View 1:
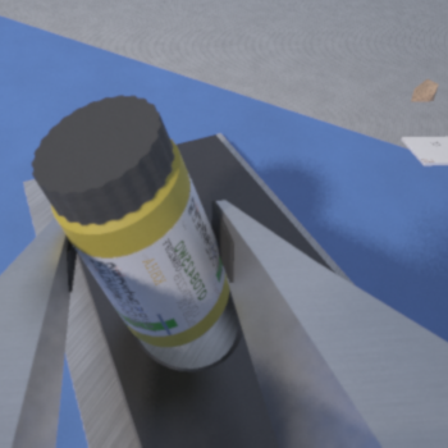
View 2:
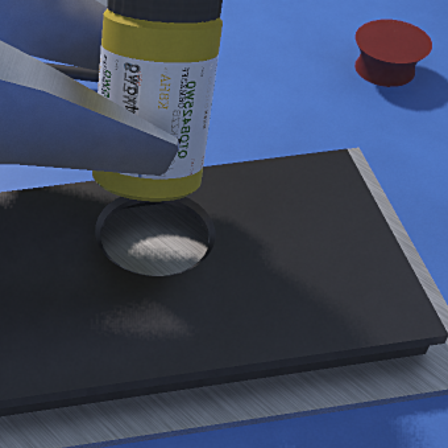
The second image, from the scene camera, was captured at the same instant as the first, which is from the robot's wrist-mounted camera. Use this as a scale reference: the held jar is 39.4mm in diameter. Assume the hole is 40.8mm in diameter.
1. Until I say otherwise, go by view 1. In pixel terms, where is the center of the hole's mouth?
(184,307)
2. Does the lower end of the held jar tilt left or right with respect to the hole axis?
right
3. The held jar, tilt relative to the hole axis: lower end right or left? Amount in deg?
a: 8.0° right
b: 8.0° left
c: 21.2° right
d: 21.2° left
c
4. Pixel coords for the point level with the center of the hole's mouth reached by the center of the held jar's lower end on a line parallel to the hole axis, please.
(171,321)
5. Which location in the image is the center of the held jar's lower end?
(175,289)
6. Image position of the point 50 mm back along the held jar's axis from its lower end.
(123,192)
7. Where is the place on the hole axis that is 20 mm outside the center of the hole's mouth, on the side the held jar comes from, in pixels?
(189,273)
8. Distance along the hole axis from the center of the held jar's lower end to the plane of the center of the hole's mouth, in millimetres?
18.6 mm
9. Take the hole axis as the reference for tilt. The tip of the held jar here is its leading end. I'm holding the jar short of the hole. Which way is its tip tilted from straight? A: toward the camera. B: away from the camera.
B
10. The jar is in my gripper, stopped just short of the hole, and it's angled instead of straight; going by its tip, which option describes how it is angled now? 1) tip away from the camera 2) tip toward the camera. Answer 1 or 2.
1
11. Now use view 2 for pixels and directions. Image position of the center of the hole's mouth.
(155,231)
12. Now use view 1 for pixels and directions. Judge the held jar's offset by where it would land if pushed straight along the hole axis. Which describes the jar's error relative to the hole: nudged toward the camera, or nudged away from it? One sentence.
It's nudged toward the camera.
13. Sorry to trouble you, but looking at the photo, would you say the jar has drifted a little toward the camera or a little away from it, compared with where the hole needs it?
toward
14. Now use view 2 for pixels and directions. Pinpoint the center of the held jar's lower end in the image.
(145,182)
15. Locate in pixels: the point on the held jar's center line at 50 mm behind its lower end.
(160,41)
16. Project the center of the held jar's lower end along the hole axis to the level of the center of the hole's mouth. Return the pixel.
(143,219)
